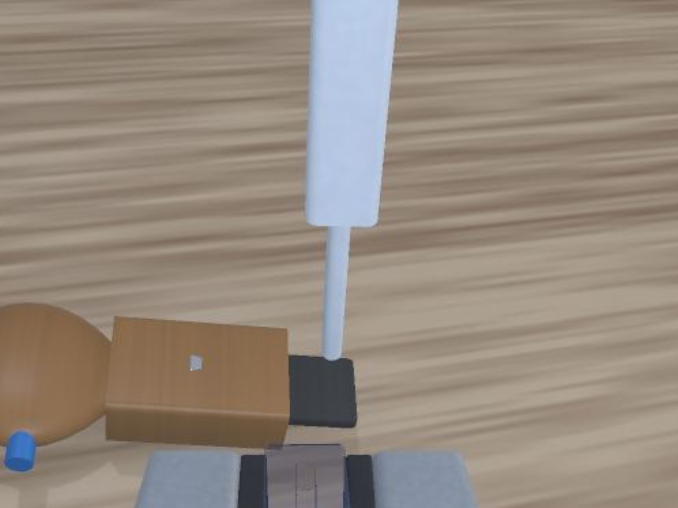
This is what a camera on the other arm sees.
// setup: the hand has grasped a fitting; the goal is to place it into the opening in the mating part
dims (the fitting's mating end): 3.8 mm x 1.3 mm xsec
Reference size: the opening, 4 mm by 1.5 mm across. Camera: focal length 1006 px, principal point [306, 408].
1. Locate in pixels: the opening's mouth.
[305, 472]
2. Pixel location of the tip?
[331, 342]
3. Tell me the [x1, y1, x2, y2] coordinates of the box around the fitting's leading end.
[321, 325, 341, 361]
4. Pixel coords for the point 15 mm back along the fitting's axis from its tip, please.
[343, 154]
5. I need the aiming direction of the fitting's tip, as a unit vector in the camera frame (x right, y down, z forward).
[-0.03, 0.70, 0.71]
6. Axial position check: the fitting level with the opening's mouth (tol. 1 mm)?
no
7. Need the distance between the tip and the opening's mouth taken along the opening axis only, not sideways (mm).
10.8
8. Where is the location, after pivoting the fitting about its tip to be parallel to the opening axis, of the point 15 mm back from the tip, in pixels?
[333, 128]
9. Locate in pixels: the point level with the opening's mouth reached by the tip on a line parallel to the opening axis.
[330, 470]
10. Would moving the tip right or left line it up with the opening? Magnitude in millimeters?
1.8 mm left
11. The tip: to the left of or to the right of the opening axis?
right
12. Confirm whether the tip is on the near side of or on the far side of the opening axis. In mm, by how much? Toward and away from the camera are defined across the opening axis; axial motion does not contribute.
0.3 mm to the far side
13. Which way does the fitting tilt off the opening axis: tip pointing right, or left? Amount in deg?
2.0° left
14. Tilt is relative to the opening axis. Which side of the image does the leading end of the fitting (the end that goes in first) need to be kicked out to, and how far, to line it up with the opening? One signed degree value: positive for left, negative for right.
-2.0°
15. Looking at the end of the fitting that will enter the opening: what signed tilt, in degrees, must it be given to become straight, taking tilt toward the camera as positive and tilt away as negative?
15.0°
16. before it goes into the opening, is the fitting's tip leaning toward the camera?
no
